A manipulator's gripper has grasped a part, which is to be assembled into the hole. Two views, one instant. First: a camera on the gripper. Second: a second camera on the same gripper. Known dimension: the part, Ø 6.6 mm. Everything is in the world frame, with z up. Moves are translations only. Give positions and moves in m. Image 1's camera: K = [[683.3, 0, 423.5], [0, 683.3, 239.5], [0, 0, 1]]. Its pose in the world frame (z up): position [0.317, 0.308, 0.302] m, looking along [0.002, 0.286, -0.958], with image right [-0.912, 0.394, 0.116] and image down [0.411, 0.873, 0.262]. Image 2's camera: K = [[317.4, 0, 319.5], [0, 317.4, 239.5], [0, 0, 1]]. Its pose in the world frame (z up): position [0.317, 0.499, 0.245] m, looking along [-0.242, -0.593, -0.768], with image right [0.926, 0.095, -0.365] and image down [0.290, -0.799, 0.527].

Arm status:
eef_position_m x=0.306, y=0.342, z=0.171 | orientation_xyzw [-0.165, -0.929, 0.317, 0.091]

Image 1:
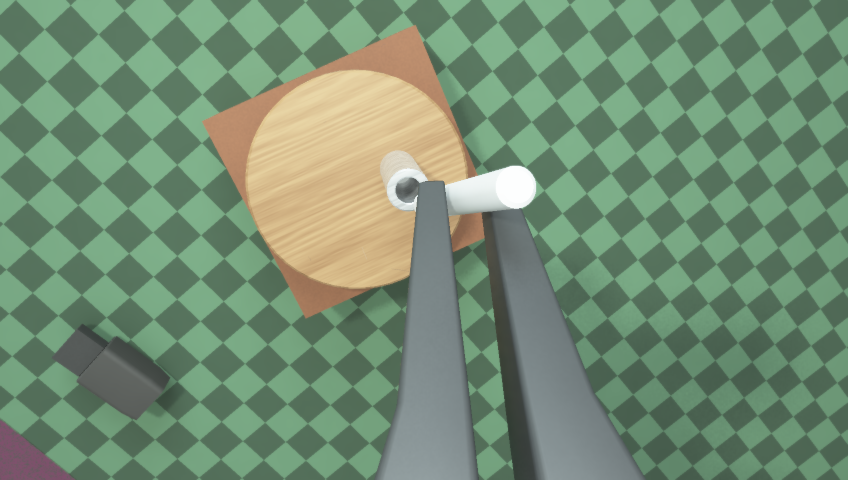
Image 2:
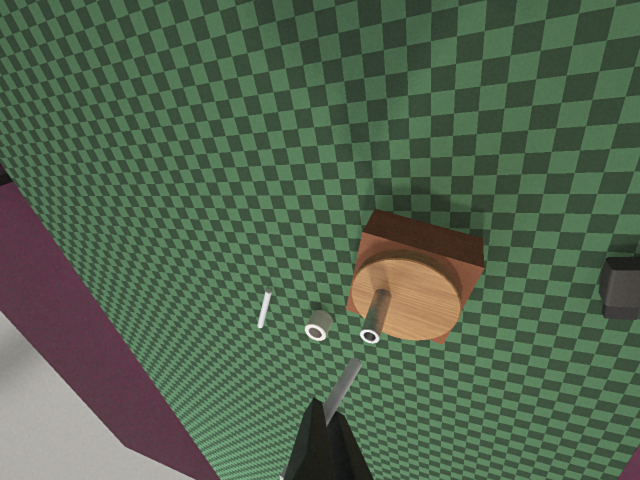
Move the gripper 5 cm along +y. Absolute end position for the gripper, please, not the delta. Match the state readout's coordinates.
x=0.306, y=0.392, z=0.171
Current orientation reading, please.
[-0.165, -0.929, 0.317, 0.091]
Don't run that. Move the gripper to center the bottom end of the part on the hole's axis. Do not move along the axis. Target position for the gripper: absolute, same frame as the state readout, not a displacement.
x=0.308, y=0.341, z=0.171
